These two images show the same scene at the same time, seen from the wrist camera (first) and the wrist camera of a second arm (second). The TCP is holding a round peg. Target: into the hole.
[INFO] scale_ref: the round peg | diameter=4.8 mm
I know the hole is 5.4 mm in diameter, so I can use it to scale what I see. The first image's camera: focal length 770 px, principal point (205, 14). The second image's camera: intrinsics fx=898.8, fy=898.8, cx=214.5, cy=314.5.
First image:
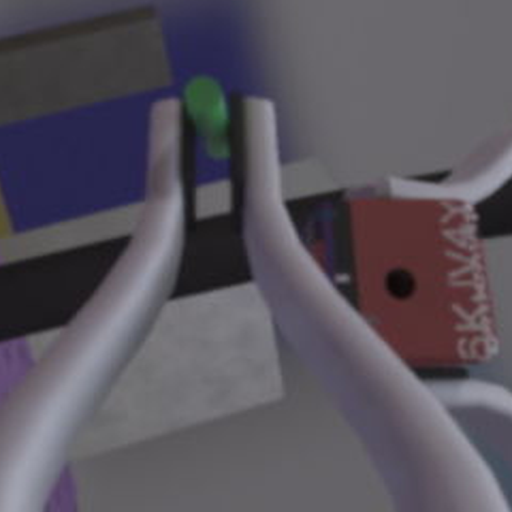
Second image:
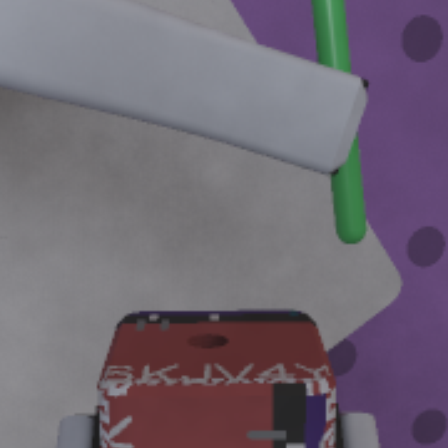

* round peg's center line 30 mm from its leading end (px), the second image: (332, 48)
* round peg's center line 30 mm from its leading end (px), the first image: (207, 110)
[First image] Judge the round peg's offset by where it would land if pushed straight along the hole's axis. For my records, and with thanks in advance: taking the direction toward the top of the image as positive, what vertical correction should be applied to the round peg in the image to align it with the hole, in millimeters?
-23 mm
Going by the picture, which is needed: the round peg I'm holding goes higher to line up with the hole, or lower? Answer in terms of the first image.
lower
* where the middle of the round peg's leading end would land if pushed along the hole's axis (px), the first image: (219, 155)
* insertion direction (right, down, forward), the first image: [-0.01, 0.45, 0.89]
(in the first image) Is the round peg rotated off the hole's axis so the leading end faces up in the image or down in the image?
up
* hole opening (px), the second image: (207, 340)
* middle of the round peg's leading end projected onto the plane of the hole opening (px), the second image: (351, 275)
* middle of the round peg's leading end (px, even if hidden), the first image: (219, 147)
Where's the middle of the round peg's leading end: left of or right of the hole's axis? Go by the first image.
left
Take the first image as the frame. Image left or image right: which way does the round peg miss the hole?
Image left
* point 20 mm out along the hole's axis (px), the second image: (205, 184)
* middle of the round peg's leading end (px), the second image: (352, 243)
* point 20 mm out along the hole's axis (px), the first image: (432, 265)
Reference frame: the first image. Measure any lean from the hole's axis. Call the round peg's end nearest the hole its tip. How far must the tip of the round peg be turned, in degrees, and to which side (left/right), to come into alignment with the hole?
5.1 degrees, left
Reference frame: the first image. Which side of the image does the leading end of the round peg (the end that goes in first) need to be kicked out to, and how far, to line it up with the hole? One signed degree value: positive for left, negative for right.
5.1°
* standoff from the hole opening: 5 mm
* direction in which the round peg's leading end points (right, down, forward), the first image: [0.07, 0.33, 0.94]
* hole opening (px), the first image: (400, 283)
